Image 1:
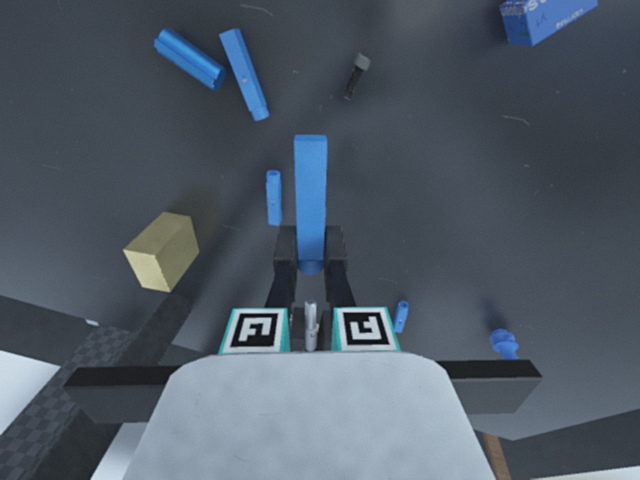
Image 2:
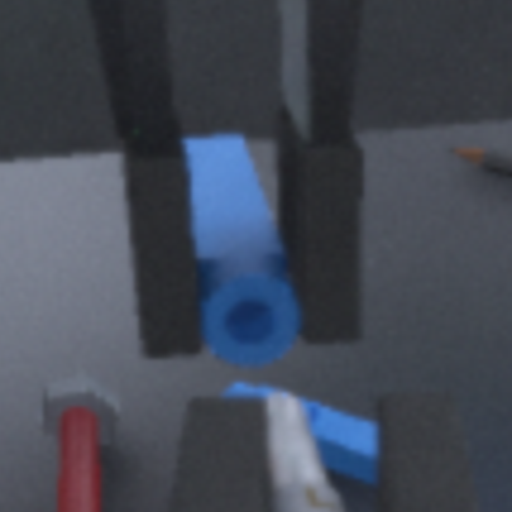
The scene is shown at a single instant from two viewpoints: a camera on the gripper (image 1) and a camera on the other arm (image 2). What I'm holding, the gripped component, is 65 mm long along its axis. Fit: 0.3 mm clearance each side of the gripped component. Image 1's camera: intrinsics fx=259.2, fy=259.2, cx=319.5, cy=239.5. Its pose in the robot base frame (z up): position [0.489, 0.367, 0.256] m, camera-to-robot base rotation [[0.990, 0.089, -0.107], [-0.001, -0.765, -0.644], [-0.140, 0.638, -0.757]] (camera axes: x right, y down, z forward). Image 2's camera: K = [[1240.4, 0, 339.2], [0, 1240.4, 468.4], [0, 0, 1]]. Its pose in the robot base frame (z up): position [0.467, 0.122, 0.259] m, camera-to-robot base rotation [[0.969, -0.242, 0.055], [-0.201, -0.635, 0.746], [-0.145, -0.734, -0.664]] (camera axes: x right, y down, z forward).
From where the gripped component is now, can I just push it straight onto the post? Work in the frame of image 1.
Yes. It's lined up and straight, so slide it straight on.
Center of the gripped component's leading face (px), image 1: (310, 266)
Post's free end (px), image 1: (310, 301)
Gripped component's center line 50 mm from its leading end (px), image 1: (310, 174)
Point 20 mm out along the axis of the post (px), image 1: (310, 275)
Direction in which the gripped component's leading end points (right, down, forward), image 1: [-0.02, 0.85, 0.53]
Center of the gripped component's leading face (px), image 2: (251, 322)
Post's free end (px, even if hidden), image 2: (276, 413)
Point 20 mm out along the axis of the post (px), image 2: (256, 341)
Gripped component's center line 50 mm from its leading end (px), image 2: (217, 199)
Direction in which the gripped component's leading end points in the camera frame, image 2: [0.18, 0.52, -0.83]
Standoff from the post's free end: 26.3 mm
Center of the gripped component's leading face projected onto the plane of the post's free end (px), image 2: (276, 413)
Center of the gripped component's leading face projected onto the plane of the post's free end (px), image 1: (310, 301)
